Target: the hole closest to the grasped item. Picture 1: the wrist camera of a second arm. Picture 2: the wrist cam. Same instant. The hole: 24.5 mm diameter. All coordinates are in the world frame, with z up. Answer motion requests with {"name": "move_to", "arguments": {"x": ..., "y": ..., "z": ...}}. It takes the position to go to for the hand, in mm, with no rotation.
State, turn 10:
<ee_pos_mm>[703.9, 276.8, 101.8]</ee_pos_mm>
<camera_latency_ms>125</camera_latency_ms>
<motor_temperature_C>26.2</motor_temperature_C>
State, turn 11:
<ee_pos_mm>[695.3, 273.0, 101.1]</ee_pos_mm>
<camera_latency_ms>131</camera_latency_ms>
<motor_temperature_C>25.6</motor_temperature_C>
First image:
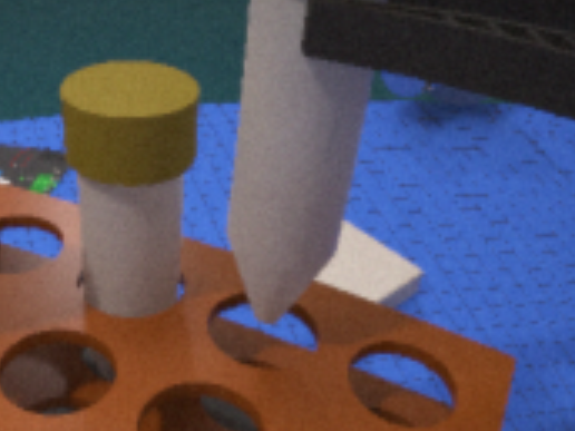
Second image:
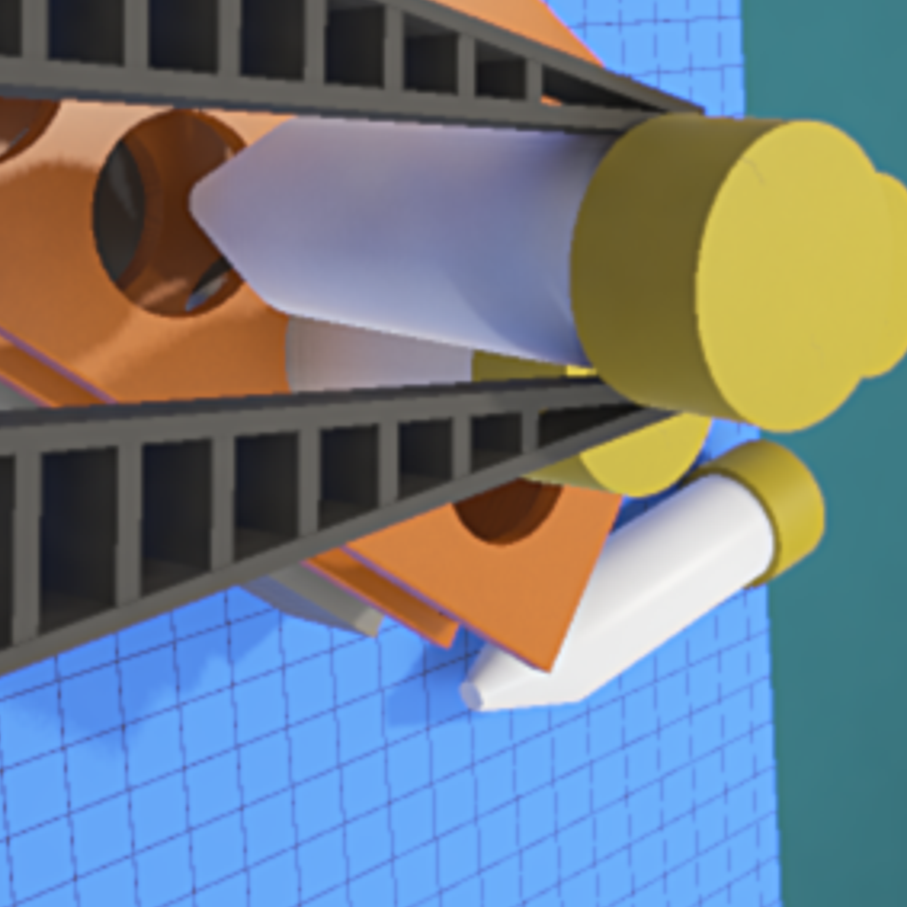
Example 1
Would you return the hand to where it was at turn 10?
{"name": "move_to", "arguments": {"x": 703.9, "y": 276.8, "z": 101.8}}

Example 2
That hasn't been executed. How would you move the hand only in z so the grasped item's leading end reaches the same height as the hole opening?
{"name": "move_to", "arguments": {"x": 695.3, "y": 273.0, "z": 96.2}}
